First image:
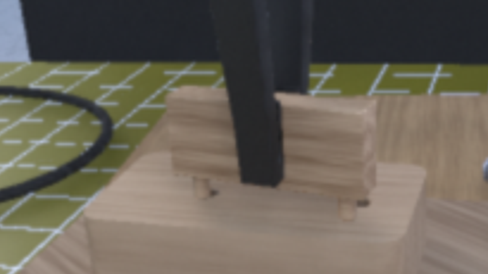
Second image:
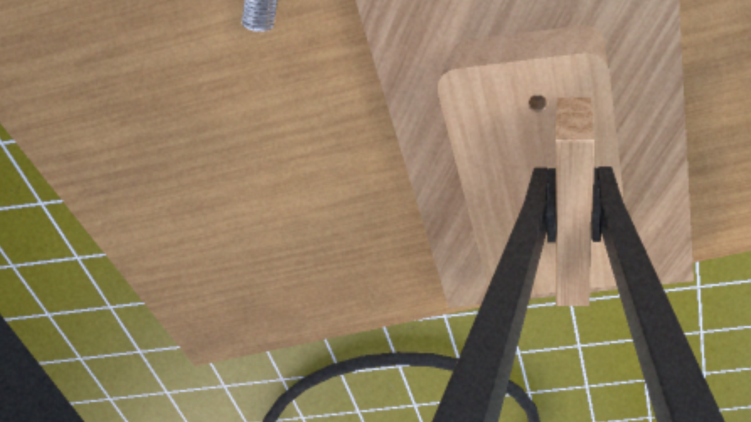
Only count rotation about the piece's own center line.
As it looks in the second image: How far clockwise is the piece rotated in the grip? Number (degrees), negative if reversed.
1
